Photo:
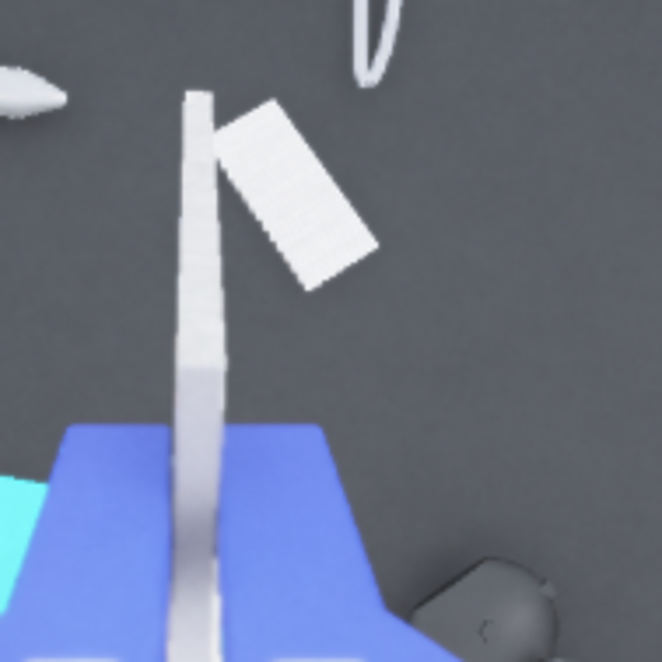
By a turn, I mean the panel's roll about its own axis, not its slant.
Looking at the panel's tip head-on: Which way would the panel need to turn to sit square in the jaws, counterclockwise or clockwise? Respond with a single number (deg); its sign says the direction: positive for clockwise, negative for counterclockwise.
+2
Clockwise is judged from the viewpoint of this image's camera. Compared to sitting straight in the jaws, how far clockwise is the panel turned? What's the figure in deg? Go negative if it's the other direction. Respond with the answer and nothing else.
+2
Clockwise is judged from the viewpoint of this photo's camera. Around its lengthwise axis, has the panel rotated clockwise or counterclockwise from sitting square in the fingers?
clockwise
